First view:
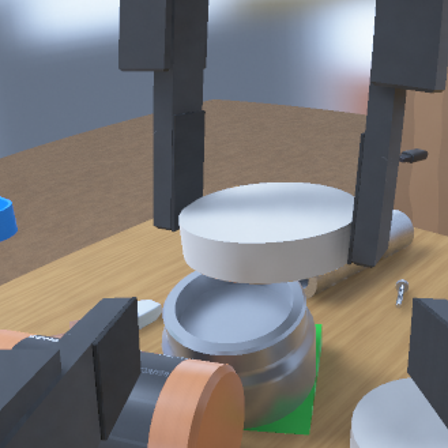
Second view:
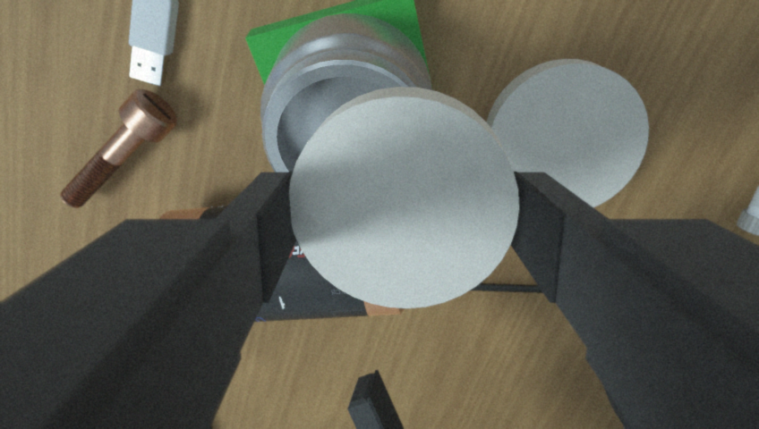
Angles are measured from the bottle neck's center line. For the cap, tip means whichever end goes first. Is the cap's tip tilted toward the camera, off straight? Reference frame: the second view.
No.
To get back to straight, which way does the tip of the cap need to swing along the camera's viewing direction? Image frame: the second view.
Toward the camera
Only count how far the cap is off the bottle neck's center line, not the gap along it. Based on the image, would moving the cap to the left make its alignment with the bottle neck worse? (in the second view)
No
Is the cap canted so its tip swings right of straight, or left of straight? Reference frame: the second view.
Right
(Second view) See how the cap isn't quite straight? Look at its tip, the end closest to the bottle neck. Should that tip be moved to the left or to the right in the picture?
Left
